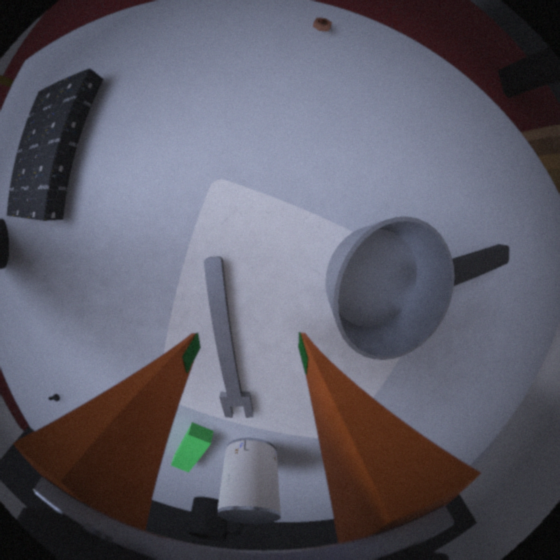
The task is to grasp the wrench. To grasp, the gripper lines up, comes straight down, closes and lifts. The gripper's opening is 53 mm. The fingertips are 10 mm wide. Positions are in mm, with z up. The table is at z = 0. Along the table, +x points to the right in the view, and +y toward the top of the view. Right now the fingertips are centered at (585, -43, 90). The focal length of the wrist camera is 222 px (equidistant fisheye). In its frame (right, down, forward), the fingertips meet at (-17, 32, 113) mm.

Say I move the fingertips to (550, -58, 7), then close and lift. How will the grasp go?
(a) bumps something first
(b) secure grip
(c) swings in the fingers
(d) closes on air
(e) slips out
b
